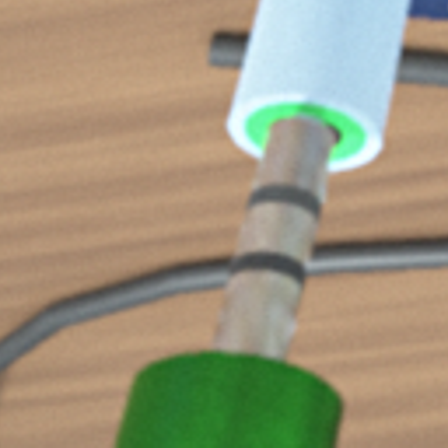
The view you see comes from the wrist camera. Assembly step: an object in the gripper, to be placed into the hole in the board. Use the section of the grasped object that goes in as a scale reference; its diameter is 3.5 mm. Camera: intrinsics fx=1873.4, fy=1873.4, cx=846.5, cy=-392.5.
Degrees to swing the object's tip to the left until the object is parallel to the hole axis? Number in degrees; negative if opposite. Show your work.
Tip at (303, 127)
10 mm back along its center line: (258, 315)
If it were straight, that would be at (259, 319)
The difference has a component of 1.6 px to the left
At about 21.82 px/mm, that's 1.6 / 21.82 = 0.1 mm
Its back end leans asin(0.1 / 10) = 1° that way, so its tip points to the right
Final answer: 1
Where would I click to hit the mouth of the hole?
(305, 133)
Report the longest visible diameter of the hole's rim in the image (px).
79
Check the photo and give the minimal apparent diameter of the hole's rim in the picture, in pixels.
37
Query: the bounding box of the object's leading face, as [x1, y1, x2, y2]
[279, 114, 328, 140]
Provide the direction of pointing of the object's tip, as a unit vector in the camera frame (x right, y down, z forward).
[0.00, -0.68, 0.73]
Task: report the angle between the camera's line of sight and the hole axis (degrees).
62
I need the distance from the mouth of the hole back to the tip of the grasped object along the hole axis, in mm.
1.1
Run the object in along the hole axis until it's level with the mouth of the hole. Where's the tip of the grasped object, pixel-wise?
(308, 108)
